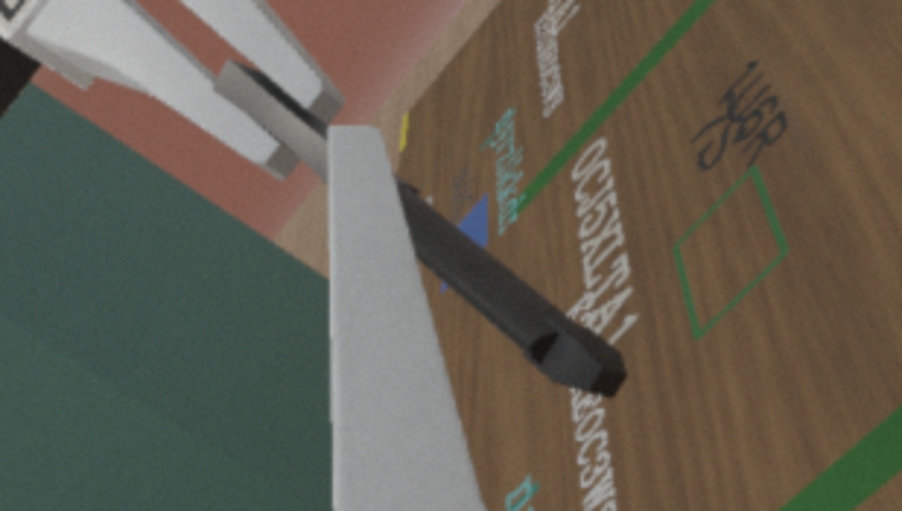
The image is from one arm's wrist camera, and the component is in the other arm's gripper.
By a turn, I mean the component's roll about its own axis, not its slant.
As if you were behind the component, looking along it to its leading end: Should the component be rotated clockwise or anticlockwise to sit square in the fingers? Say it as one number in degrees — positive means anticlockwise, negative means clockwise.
12
